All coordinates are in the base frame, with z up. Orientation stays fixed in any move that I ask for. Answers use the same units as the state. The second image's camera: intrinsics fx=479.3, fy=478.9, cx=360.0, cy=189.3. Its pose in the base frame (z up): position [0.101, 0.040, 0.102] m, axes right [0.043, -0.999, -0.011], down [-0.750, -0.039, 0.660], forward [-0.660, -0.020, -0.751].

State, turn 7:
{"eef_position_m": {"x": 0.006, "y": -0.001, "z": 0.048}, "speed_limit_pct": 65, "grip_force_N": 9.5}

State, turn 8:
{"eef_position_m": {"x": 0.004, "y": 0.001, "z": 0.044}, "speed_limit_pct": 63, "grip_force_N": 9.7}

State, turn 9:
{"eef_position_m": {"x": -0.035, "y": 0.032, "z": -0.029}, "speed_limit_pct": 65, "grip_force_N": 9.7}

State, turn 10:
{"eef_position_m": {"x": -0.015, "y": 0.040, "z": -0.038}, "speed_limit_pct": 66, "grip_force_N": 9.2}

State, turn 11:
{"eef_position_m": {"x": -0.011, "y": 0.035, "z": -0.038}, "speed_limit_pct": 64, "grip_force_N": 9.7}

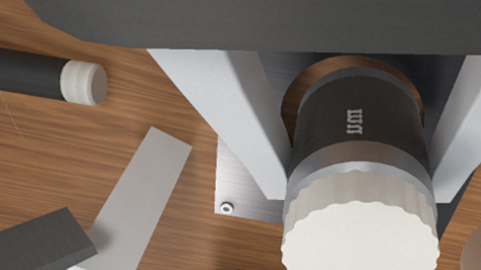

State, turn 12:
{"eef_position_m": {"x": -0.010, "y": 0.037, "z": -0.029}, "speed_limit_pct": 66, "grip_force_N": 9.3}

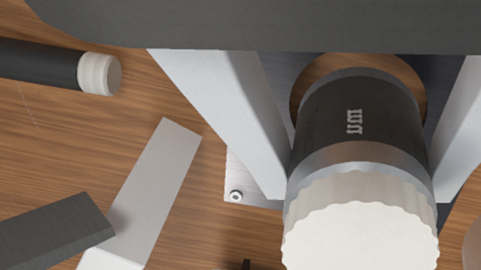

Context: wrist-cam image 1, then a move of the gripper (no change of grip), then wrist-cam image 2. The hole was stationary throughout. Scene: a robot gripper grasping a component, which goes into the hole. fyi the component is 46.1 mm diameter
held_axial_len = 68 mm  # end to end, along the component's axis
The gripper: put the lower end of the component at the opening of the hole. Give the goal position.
{"x": -0.013, "y": 0.037, "z": -0.040}

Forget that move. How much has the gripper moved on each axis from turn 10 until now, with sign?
{"x": 0.005, "y": -0.003, "z": 0.009}
